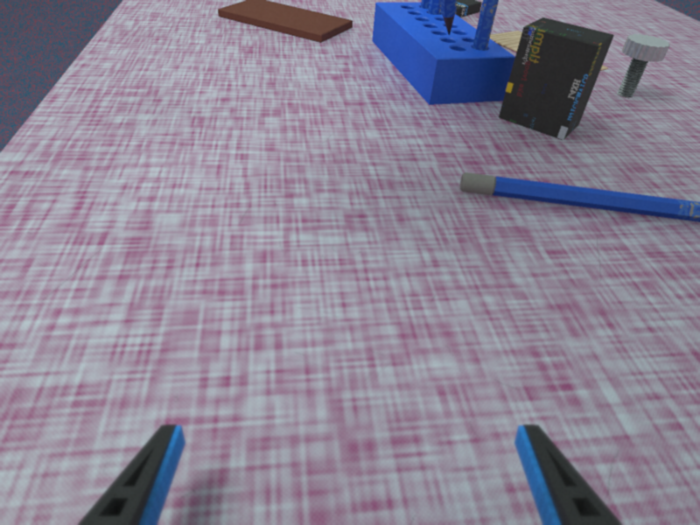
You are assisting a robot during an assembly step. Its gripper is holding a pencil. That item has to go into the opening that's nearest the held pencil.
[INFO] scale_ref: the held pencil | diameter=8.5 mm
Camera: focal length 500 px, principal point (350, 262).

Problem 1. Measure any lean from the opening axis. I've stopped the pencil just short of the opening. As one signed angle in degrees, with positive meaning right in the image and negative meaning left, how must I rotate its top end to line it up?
10.6°
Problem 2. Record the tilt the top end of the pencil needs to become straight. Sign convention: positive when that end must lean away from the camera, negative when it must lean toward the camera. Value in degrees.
17.5°
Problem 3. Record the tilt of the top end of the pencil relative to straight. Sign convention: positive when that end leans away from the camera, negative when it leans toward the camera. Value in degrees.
-17.5°
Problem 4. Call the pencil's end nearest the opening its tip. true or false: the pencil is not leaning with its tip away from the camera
false
